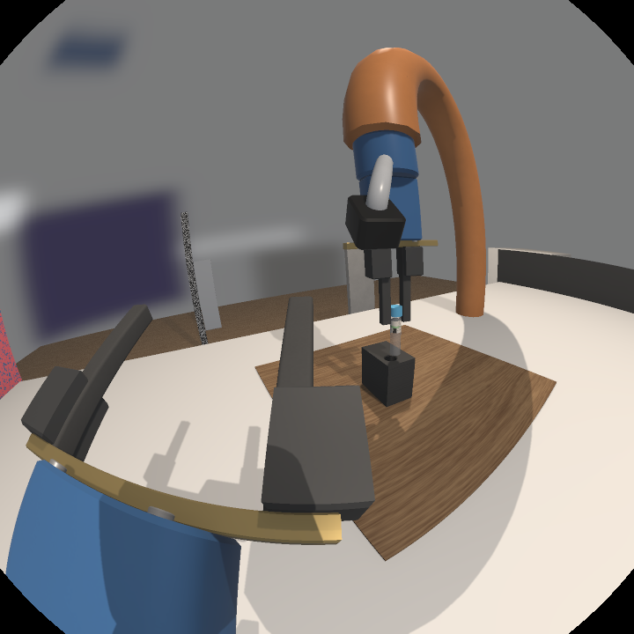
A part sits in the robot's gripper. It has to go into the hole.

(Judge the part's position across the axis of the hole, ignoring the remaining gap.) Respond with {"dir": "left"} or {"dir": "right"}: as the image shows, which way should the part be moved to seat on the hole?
{"dir": "left"}
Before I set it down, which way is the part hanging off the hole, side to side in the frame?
Right
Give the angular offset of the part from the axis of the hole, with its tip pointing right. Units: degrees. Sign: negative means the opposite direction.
0
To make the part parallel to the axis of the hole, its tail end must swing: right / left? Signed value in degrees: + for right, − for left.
0
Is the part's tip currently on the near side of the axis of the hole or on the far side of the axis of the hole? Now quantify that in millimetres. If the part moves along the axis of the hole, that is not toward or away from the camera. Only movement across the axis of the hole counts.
Hard to tell from this view: probably between 9.0 mm to the near side and 1.0 mm to the far side. I'd look again from closer, or from another side.
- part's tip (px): [395, 353]
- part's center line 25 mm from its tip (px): [395, 331]
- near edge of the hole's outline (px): [390, 360]
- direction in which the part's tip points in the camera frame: [0.09, 0.96, 0.28]
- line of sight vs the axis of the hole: 64°
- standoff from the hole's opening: 8.2 mm
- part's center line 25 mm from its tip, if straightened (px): [395, 331]
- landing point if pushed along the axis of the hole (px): [394, 360]
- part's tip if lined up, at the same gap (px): [390, 351]
